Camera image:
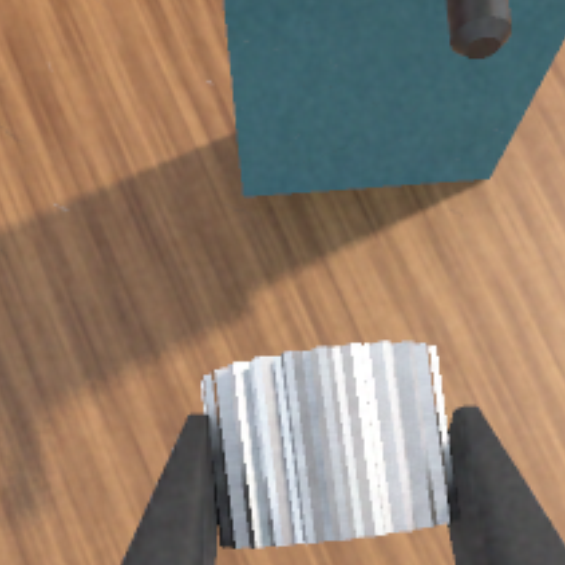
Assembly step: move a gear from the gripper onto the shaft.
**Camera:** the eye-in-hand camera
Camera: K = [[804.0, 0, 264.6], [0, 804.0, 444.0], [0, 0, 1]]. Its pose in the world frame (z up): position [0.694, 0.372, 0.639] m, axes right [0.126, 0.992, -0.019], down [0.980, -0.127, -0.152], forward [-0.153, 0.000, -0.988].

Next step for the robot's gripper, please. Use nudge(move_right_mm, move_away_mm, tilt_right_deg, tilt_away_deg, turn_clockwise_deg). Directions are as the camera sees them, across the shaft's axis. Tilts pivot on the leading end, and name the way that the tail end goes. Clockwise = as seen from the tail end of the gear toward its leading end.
nudge(24.0, -19.1, -2, -6, 0)

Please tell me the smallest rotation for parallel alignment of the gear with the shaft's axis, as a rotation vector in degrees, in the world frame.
[0, -6, -3]

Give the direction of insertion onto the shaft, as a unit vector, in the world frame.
[-1.00, 0.06, 0.00]

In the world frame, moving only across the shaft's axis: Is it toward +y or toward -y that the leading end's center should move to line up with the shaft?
+y

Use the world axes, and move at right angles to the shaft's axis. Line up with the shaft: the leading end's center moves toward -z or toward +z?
+z

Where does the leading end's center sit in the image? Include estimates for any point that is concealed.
[318, 366]

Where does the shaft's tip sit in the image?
[482, 48]

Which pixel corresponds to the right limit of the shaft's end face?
[500, 45]

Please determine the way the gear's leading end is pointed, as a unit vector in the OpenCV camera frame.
[-0.12, -0.99, 0.06]

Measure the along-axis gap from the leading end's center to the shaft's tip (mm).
30 mm

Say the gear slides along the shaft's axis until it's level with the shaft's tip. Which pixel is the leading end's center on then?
[301, 161]

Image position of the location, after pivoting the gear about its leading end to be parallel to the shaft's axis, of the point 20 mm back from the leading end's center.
[329, 511]
